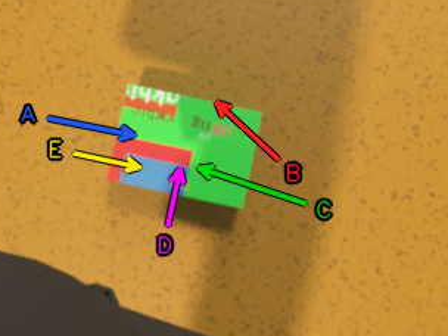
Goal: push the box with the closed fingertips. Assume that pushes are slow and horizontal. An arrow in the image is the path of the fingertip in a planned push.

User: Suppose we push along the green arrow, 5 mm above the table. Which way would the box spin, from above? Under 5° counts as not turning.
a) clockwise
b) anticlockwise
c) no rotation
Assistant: a
